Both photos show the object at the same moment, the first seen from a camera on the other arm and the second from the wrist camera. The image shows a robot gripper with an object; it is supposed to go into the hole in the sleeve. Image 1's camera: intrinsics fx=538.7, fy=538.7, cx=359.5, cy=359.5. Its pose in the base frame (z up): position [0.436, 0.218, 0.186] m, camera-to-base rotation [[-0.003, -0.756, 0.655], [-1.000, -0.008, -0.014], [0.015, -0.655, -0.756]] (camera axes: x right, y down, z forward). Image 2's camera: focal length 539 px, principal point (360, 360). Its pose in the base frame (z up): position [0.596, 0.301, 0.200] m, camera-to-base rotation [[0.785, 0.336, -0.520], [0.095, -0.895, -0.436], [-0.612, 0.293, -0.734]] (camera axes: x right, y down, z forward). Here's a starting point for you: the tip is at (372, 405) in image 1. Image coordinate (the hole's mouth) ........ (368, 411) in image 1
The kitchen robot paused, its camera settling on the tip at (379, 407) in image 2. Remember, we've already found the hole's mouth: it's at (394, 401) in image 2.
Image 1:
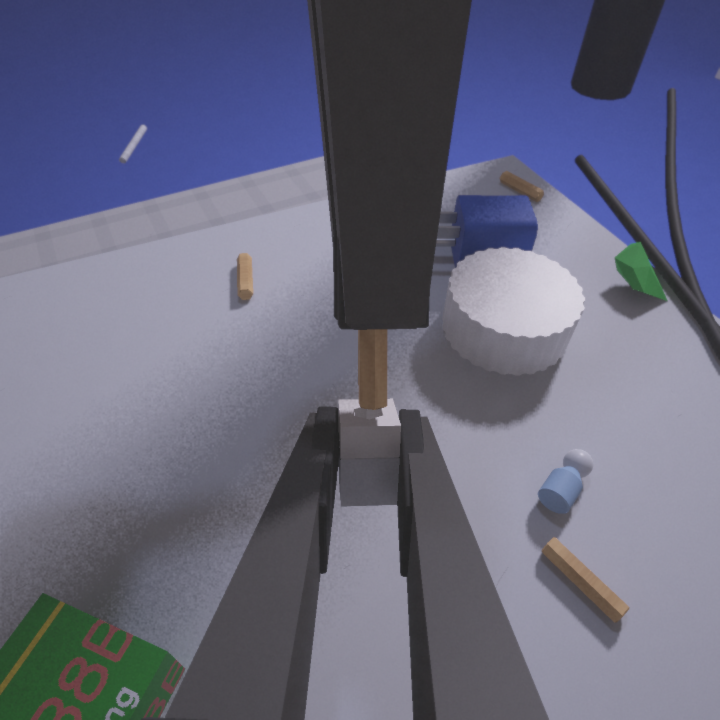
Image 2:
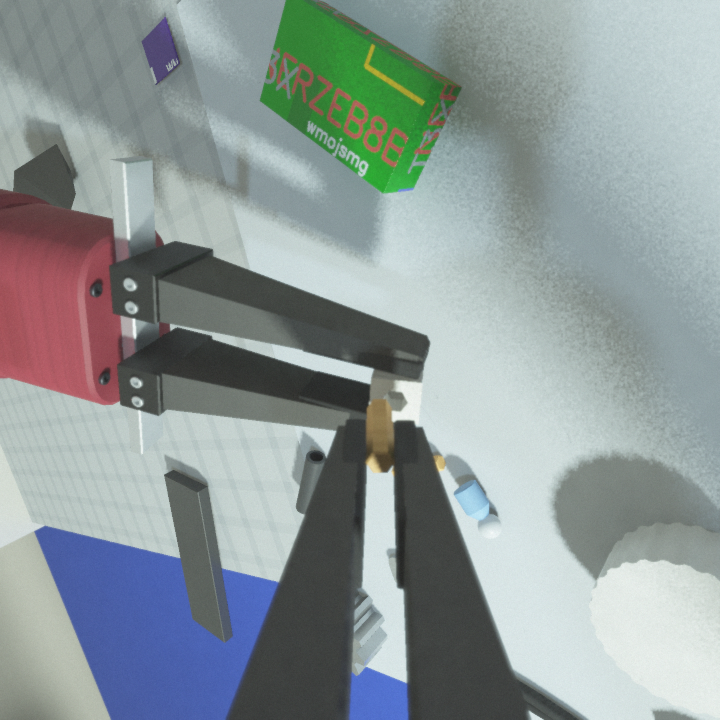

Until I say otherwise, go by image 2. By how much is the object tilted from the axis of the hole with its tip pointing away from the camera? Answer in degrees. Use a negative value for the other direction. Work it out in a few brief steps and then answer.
If it were straight, the object would be seen about 31° from end-on
It's seen about 30° from end-on
Its back end leans 31 - 30 = 1° towards the camera, so its tip points away from the camera
So: 1
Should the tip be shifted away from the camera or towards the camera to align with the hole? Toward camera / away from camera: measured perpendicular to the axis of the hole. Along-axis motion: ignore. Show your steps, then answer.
Image 2: tip at (379, 407), hole at (394, 401)
Image 1: tip at (372, 405), hole at (368, 411)
Let g be the gap along the axis, d the offset away from image 2's camera, and s the offset to the right in image 2
s ≈ -4.4 mm
In image 2 it looks 3.0 mm out along the axis: 0.5 g + 0.87 d + 0.02 s = 3.0
In image 1 it looks 1.6 mm out along the axis: 0.9 g - 0.02 d + 0.43 s = 1.6
Solving: g = 3.9 mm, d = 1.3 mm
So: Towards
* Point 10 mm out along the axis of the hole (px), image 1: (368, 377)
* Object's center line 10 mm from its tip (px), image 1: (372, 367)
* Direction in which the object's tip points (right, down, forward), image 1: [0.01, 0.98, 0.22]
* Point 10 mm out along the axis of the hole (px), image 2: (391, 417)
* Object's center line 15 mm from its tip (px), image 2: (379, 433)
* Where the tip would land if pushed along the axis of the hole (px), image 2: (380, 401)
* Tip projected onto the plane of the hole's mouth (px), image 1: (372, 419)
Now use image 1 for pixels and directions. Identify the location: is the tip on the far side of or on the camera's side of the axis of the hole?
Camera's side
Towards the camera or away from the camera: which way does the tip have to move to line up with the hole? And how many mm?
4.4 mm away
